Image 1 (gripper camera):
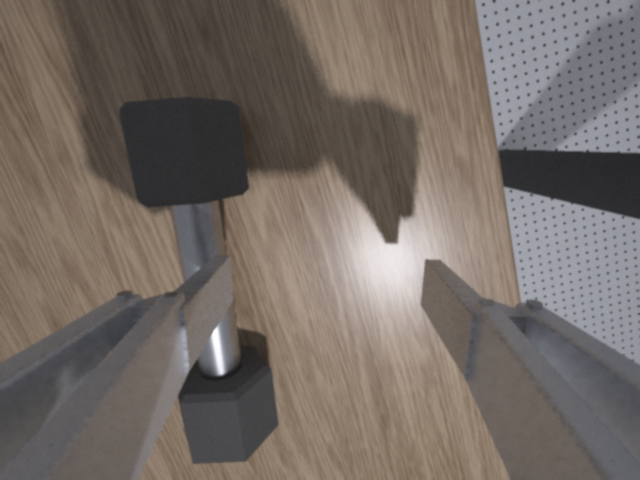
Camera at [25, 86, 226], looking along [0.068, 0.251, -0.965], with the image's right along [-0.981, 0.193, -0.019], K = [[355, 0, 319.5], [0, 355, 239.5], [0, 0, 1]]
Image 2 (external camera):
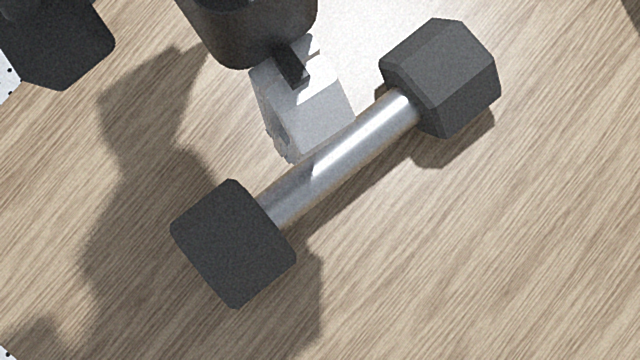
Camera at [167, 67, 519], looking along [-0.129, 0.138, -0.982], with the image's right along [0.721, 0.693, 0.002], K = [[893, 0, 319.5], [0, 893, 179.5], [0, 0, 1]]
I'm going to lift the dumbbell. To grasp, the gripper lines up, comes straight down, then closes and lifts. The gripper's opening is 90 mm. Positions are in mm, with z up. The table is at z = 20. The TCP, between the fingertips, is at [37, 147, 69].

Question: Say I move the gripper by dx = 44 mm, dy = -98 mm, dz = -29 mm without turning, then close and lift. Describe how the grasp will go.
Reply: It slips out of the fingers as they lift.
